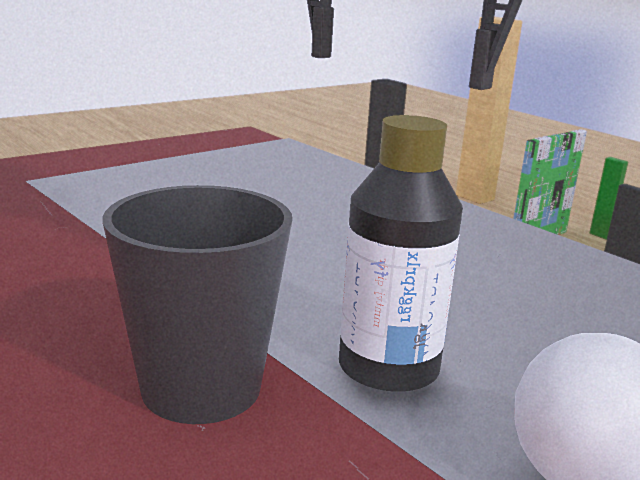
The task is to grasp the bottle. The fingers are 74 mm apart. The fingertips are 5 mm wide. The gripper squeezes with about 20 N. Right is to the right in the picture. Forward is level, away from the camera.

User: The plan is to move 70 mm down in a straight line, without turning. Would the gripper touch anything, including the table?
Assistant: No.
